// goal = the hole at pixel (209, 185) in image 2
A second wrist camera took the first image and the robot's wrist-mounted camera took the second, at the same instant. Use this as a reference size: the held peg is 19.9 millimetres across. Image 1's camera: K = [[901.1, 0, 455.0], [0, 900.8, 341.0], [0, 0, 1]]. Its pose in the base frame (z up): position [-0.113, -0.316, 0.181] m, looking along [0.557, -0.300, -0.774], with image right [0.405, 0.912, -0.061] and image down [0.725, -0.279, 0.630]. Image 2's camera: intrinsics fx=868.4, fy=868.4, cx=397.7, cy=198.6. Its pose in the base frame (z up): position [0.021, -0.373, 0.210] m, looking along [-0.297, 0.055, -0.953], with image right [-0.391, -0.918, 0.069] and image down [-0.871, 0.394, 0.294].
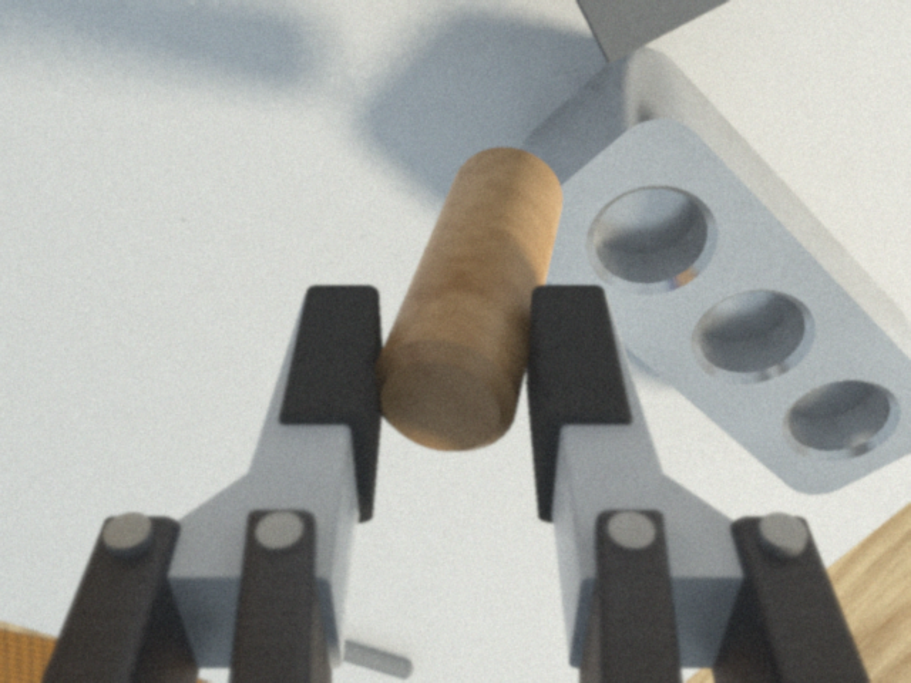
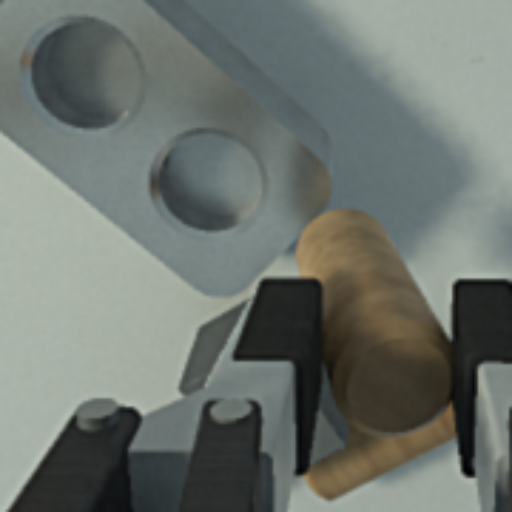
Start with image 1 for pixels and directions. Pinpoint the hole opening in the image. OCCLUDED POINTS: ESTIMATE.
[651, 242]
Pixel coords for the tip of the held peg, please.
[508, 192]
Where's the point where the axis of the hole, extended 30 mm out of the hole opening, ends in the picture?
[670, 341]
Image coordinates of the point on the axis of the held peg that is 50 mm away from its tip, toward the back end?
[451, 370]
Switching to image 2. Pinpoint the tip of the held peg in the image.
[342, 250]
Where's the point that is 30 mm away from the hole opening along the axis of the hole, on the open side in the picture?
[185, 233]
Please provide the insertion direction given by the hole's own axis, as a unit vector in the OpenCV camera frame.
[-0.07, -0.29, 0.95]
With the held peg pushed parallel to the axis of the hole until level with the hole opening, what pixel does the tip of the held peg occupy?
[342, 242]
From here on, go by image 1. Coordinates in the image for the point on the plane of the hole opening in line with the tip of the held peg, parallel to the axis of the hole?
[509, 178]
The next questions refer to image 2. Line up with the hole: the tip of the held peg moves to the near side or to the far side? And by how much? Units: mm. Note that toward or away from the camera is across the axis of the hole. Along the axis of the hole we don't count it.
Near side, 6.5 mm
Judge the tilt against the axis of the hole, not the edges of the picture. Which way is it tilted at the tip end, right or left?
left
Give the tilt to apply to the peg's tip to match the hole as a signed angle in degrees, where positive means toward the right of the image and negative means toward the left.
+8°
